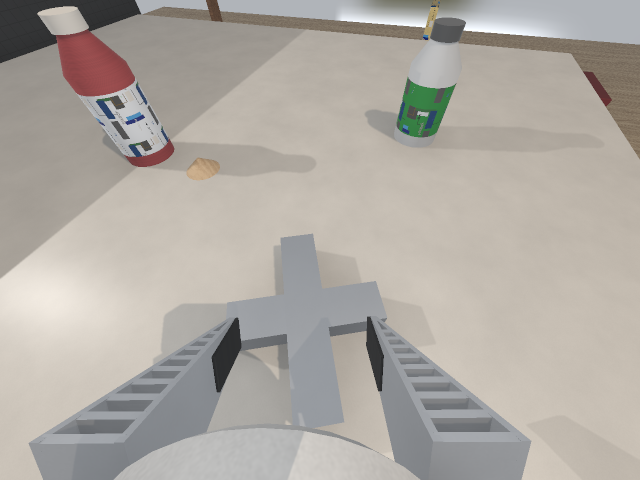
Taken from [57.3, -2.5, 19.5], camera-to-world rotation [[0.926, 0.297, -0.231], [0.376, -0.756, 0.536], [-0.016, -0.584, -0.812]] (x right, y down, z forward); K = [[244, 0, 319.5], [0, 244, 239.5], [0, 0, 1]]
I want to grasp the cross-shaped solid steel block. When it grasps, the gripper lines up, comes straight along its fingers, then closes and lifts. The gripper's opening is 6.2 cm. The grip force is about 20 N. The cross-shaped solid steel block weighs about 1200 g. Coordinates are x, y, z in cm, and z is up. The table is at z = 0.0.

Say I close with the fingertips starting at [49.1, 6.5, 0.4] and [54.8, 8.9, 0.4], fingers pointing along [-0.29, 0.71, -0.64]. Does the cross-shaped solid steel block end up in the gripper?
No
